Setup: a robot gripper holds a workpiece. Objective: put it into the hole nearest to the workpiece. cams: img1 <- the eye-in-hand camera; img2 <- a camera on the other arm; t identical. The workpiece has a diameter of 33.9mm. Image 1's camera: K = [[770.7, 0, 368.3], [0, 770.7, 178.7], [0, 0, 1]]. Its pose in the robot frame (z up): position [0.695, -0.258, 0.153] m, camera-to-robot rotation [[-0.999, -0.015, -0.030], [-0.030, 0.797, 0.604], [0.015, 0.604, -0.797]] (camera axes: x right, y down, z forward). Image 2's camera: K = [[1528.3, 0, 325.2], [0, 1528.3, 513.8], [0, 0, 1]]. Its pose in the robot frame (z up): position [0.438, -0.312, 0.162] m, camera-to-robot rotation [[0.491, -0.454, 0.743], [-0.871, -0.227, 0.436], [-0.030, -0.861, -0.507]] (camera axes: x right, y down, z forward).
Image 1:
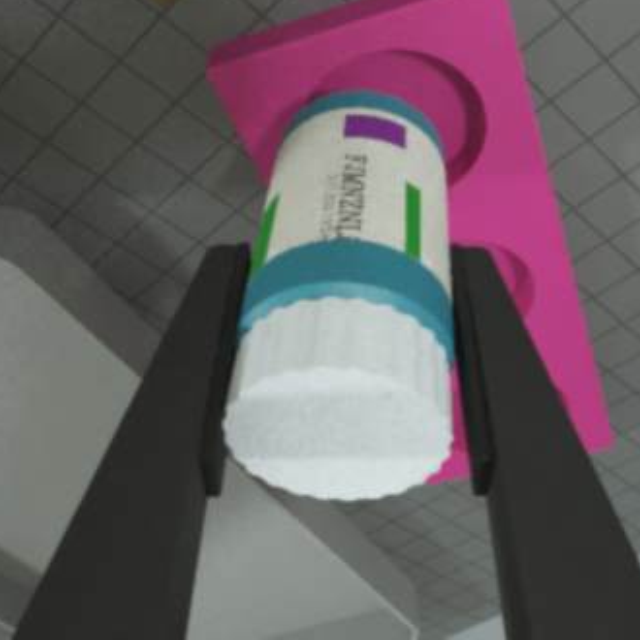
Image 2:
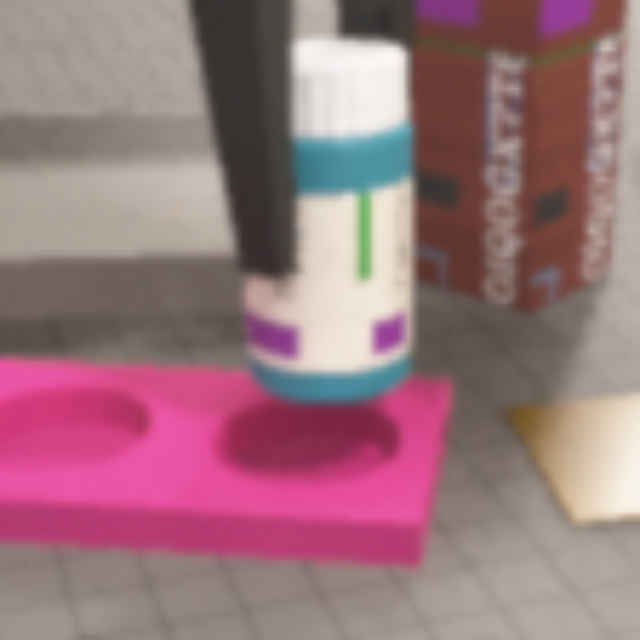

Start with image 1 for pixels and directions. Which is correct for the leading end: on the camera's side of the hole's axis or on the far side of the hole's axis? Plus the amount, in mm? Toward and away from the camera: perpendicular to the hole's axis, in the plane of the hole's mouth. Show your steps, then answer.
Image 1: leading end at (361, 155), hole at (393, 132)
Image 2: leading end at (329, 378), hole at (306, 438)
Let g be the gap along the axis, d the offset away from image 1's camera, and s the offset to the right in image 1
s ≈ -7.1 mm
In image 1 it looks 4.1 mm out along the axis: 0.56 g + 0.83 d + 0.03 s = 4.1
In image 2 it looks 12.5 mm out along the axis: 0.89 g + 0.21 d - 0.41 s = 12.5
Solving: g = 11.4 mm, d = -2.5 mm
=> 2.5 mm to the camera's side

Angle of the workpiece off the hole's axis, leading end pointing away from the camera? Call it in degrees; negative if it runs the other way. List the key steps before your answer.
If it were straight, the workpiece would be seen about 35° from end-on
It's seen about 37° from end-on
Its tail end leans 37 - 35 = 2° away from the camera, so its leading end points towards the camera
=> -2

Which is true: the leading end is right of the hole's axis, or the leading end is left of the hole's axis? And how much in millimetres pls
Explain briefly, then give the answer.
Leading end at (361, 155), hole at (393, 132)
Gap along the axis ≈ 11.4 mm
Pushed straight in, it lands at (361, 125)
Its miss has a component of 32.1 px left
Scale that way ≈ 4.55 px/mm
Offset = 32.1 / 4.55 = 7.1 mm
=> 7.1 mm left

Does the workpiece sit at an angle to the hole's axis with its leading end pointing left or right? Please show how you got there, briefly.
Leading end at (361, 155)
50 mm back along its center line: (344, 345)
If it were straight, that would be at (364, 341)
The difference has a component of 19.5 px left
At about 6.41 px/mm, that's 19.5 / 6.41 = 3.0 mm
Its tail end leans asin(3.0 / 50) = 3° that way, so its leading end points right
=> right

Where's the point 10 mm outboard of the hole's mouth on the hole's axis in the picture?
(395, 159)

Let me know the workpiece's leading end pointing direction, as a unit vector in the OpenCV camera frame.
[0.05, -0.62, 0.78]

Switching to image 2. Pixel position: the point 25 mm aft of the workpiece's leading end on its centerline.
(327, 264)

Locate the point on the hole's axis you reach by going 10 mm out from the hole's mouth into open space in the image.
(305, 396)

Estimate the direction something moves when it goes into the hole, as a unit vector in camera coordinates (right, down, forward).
[0.03, 0.86, 0.51]

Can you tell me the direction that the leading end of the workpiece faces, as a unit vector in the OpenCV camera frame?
[0.02, 0.89, 0.45]

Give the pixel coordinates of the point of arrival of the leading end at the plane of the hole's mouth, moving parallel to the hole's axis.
(331, 426)

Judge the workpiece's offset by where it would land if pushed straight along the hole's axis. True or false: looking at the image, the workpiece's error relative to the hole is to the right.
True

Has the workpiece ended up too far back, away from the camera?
Yes
